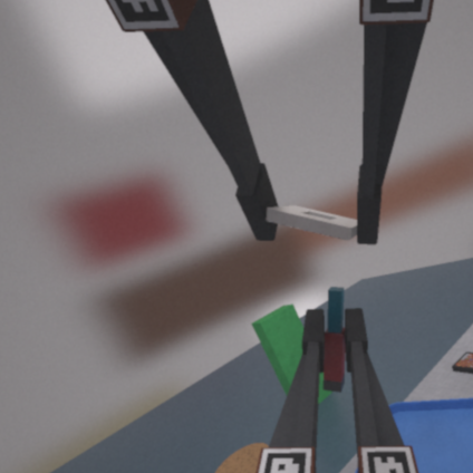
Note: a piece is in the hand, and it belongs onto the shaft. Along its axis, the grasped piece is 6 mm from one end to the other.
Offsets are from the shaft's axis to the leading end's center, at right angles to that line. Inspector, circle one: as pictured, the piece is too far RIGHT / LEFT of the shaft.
Left
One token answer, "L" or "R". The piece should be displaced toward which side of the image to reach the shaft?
R
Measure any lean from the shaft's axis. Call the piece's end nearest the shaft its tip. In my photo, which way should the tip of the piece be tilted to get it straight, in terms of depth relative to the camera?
Toward the camera
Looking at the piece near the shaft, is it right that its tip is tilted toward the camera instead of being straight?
No
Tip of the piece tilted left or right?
Left
